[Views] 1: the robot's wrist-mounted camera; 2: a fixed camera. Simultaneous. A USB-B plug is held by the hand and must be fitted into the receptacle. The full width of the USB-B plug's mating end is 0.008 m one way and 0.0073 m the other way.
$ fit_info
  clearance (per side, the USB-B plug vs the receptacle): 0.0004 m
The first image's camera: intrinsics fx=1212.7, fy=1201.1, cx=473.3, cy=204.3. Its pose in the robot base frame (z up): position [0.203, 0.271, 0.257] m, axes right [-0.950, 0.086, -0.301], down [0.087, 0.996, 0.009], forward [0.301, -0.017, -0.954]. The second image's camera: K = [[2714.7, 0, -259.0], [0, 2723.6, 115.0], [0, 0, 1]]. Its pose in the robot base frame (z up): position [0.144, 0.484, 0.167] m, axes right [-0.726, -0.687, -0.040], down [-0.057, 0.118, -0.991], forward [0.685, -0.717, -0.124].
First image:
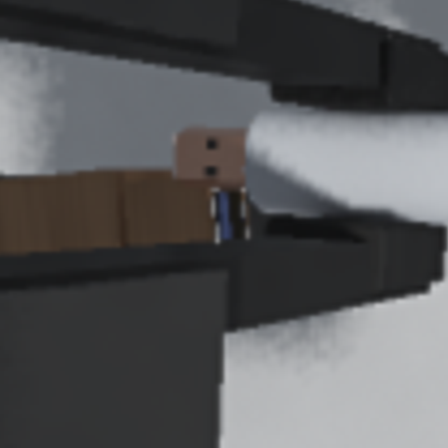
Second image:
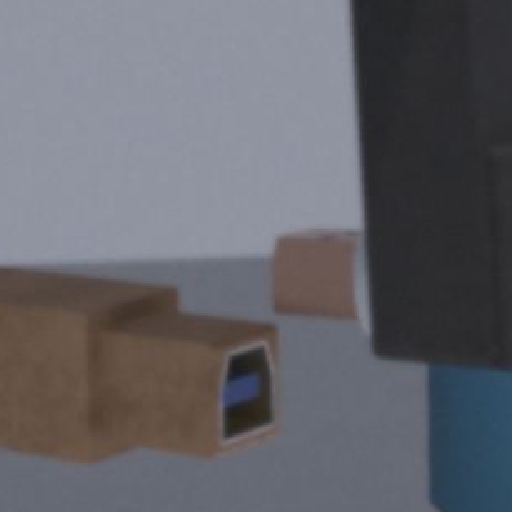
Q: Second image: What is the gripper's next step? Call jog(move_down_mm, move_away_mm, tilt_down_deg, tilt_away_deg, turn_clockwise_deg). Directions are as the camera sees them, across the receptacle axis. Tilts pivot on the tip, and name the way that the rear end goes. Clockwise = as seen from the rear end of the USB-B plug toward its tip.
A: jog(12.2, -5.0, 1, 9, 0)
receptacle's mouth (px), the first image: [229, 215]
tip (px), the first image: [189, 156]
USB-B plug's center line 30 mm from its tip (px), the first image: [399, 166]
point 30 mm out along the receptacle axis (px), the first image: [432, 195]
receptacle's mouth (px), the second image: [247, 391]
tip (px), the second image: [296, 269]
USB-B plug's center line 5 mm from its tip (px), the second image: [337, 272]
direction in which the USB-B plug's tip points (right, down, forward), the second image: [-0.62, -0.01, 0.79]
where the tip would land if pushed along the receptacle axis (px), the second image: [289, 268]
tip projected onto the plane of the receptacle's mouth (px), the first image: [184, 157]
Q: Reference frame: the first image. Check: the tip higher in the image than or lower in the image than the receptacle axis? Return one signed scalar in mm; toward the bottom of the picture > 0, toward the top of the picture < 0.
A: -8.4
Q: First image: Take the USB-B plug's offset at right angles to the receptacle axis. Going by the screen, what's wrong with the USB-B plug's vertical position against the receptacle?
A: It's high
